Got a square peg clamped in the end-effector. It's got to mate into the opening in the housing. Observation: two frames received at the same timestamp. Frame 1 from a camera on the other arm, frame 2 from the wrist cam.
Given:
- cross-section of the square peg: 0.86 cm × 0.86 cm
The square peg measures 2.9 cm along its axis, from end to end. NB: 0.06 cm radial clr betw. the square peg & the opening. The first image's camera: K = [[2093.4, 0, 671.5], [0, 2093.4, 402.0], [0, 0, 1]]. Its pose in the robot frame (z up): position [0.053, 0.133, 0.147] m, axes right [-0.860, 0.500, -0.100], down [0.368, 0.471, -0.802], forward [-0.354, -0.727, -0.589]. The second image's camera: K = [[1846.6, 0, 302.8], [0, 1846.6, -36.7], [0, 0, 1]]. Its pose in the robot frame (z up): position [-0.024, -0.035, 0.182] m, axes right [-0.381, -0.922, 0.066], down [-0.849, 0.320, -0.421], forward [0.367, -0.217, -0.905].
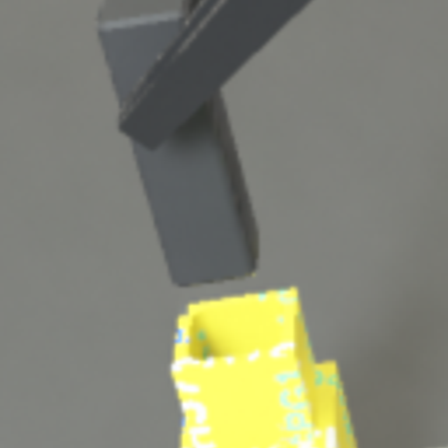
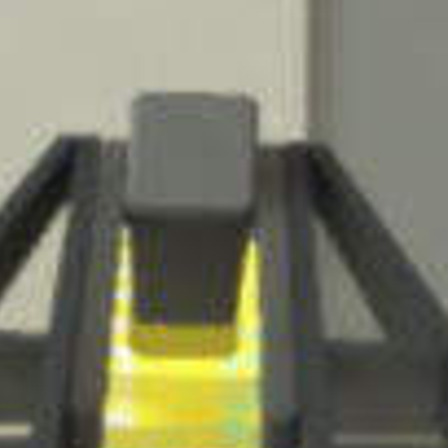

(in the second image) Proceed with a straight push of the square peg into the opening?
Yes. It's lined up and straight, so slide it straight in.
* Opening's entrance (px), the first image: (235, 329)
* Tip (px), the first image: (217, 262)
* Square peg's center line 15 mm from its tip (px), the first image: (180, 131)
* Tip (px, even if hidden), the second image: (186, 274)
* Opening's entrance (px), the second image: (185, 301)
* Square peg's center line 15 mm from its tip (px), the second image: (189, 216)
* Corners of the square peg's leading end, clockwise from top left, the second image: (141, 227), (235, 230), (232, 323), (136, 320)
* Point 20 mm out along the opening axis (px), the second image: (187, 232)
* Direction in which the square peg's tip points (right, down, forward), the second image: [-0.07, 0.43, 0.90]
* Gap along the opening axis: 8 mm
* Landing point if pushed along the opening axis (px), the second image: (185, 301)
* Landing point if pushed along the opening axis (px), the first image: (235, 329)
